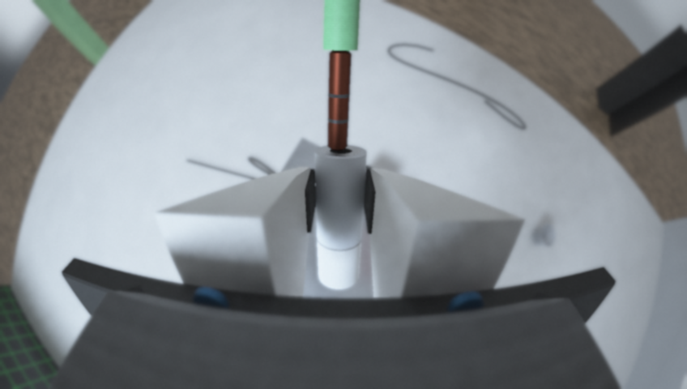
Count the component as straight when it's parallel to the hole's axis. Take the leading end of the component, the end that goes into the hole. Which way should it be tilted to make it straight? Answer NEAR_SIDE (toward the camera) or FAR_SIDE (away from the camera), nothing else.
NEAR_SIDE

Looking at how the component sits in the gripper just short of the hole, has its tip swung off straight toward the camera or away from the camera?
Its tip has swung 7° away from the camera.

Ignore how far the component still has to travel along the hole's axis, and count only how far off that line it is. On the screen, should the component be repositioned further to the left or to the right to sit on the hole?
It should be repositioned further to the right.

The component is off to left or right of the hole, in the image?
Left
